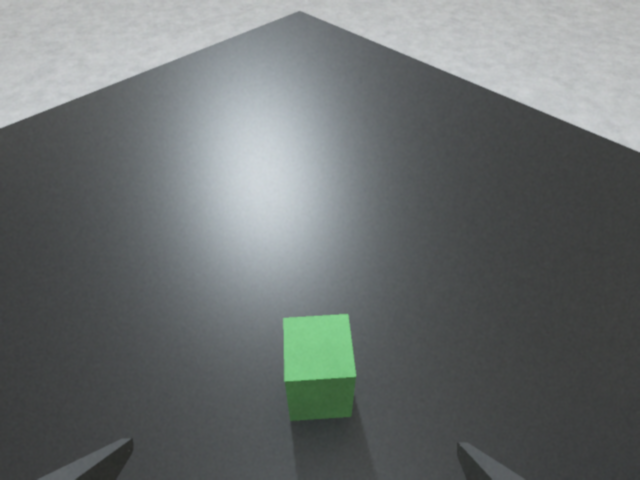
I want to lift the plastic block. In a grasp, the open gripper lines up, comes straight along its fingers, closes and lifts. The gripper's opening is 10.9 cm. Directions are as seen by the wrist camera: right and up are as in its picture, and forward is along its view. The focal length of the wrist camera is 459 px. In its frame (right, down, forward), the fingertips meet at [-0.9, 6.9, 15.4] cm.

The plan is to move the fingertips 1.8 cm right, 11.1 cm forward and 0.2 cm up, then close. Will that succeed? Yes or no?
Yes

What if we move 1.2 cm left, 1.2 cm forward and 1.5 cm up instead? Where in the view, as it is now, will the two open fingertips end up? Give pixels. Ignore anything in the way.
[114, 387] and [414, 390]

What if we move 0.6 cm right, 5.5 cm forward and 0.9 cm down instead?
[194, 409] and [433, 412]
